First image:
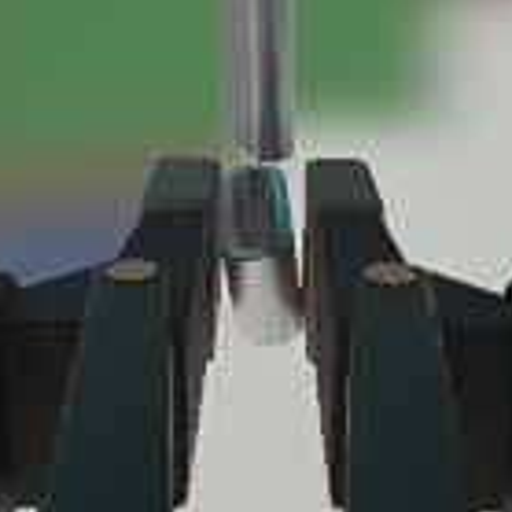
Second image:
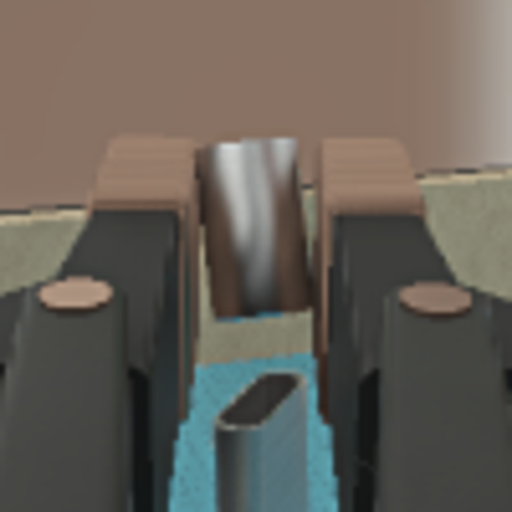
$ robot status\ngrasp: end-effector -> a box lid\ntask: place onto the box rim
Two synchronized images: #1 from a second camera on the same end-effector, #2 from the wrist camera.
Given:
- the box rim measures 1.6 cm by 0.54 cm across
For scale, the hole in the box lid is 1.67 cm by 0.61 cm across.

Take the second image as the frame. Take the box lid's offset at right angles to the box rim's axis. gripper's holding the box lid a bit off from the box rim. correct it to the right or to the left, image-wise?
to the left
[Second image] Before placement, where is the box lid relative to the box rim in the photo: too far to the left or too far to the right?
It's too far to the right.
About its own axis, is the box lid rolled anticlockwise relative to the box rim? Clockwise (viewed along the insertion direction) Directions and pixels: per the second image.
Yes
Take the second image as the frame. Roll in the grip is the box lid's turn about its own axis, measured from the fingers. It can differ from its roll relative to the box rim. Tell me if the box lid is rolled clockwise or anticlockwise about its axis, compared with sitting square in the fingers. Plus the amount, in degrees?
Clockwise, 3.8°
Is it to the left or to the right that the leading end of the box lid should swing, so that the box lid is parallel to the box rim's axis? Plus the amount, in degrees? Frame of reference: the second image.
Left, 5.5°
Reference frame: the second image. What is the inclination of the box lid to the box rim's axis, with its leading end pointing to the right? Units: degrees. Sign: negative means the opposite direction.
5.5
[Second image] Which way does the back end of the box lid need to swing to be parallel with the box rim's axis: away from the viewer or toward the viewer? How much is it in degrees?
Toward, 14.4°
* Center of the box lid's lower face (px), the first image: (253, 207)
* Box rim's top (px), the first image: (257, 140)
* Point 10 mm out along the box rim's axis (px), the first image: (260, 209)
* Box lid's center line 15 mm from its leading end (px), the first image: (267, 286)
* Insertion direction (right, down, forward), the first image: [-0.03, -0.92, -0.39]
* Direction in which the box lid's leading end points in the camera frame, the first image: [-0.13, -0.79, -0.60]
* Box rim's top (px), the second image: (261, 398)
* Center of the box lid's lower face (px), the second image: (267, 310)
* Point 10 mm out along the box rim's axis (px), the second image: (258, 303)
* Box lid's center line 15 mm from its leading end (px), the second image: (248, 160)
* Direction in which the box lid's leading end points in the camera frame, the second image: [0.12, 0.99, -0.06]
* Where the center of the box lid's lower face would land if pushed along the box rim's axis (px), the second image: (270, 400)
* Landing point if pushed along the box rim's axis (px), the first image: (250, 141)
